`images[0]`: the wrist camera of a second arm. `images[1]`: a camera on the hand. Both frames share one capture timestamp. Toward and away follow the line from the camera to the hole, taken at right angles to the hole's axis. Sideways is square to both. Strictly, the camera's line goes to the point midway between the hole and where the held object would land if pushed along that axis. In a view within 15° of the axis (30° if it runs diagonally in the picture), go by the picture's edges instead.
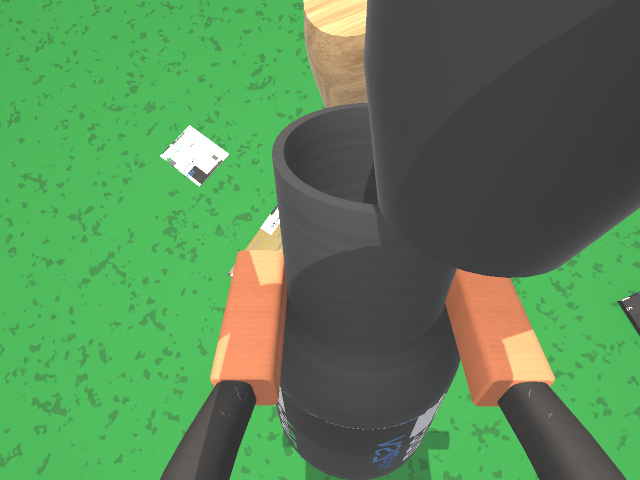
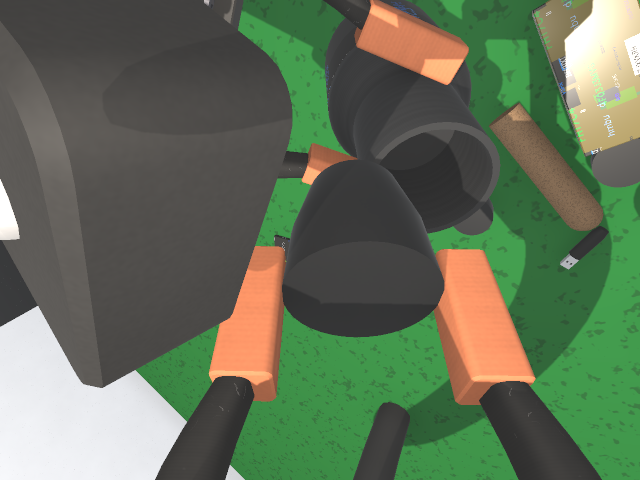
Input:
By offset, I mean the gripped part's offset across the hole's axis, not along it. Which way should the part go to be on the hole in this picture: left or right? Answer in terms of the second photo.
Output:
right
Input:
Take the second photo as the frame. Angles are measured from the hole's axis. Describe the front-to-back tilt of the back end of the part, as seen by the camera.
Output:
Leaning away from the camera
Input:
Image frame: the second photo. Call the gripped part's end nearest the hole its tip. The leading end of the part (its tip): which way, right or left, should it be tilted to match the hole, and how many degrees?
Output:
Left, 2°
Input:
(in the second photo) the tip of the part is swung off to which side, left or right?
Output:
right
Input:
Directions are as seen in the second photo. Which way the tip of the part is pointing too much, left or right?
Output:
It points too much to the right.
